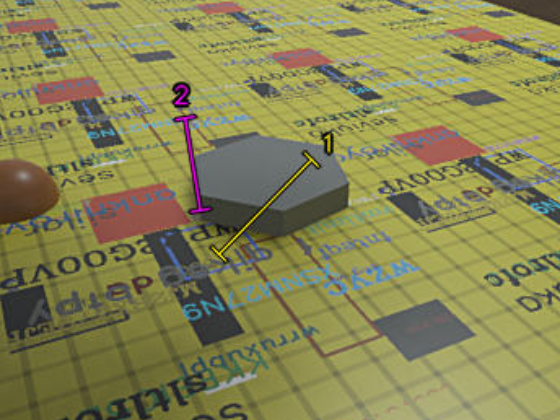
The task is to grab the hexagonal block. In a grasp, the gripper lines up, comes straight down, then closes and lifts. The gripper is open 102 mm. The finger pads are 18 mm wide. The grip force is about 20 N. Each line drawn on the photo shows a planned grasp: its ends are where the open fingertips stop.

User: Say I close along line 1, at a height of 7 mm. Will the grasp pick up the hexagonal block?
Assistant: No
